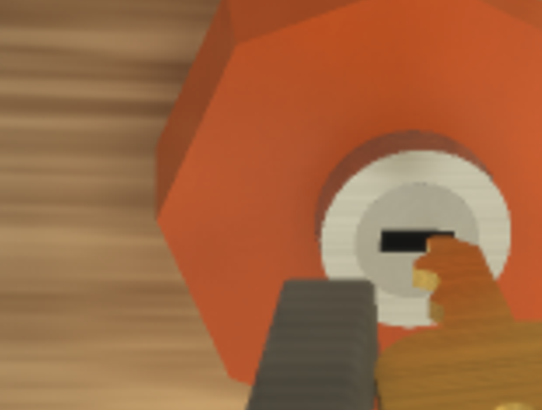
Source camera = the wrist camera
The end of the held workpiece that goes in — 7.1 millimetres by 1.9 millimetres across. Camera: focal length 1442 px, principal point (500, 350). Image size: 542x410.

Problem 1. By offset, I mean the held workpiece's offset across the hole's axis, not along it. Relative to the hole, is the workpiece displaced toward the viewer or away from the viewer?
Toward the viewer

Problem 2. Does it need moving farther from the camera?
Yes.

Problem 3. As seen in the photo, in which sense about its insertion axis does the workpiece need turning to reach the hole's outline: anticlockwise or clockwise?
clockwise

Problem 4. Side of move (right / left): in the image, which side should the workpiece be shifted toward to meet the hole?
Left

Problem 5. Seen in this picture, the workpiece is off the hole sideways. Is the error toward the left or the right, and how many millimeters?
Toward the right, 1.7 mm

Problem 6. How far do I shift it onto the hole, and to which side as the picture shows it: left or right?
1.7 mm to the left
